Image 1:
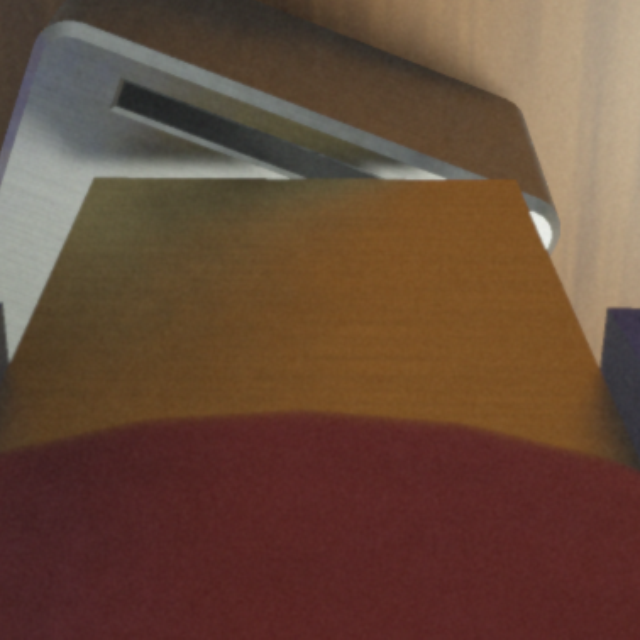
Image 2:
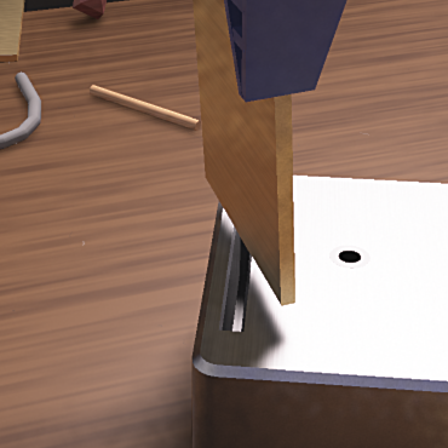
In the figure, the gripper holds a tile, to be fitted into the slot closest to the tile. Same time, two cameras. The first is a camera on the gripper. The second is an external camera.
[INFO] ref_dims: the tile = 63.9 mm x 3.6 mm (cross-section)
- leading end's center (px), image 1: [304, 189]
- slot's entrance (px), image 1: [314, 169]
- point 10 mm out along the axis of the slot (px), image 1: [312, 197]
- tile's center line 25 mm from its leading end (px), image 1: [303, 260]
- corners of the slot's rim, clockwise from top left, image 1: [123, 83], [509, 229], [497, 252], [114, 107]
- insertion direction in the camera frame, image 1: [0.06, -0.43, 0.90]
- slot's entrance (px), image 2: [241, 250]
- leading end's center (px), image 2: [246, 234]
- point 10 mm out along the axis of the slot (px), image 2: [242, 217]
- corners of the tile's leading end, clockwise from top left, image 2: [205, 178], [218, 175], [296, 303], [281, 307]
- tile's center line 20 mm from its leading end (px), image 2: [243, 165]
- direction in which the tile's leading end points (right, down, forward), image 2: [0.06, 0.86, 0.51]
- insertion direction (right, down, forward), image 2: [-0.01, 0.85, 0.52]
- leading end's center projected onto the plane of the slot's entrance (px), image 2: [245, 252]
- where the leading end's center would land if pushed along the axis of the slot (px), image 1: [305, 173]

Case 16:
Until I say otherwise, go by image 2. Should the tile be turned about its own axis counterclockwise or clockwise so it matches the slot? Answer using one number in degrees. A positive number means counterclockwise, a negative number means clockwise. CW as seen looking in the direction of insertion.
-21

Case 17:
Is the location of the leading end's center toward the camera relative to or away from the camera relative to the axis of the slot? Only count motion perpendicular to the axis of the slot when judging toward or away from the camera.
toward

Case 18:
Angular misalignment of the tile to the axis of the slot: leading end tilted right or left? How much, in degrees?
4 degrees right

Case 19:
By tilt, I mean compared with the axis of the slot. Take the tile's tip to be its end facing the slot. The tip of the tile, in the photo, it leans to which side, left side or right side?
right

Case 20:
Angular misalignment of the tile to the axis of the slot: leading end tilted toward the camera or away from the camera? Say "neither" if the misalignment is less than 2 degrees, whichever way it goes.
neither

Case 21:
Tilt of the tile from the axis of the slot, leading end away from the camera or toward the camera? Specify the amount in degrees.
1 degree toward

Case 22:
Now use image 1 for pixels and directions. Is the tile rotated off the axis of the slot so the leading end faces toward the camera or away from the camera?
away

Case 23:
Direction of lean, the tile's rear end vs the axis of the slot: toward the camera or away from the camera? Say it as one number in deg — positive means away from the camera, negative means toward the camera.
-3
